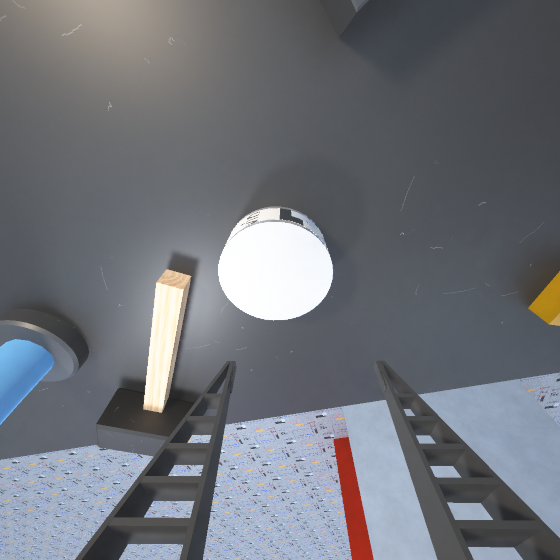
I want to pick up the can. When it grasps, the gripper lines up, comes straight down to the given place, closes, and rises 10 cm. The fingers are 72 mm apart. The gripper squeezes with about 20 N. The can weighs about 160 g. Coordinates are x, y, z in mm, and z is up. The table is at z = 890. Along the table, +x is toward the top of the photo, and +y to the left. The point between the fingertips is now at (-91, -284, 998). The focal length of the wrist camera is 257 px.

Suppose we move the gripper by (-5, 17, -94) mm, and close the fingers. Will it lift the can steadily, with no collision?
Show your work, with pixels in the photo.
Open fingertips: (234, 278) and (319, 277)
Their height above the table: 15 mm
Way in: a finger hits the can at (323, 288).
Answer: No
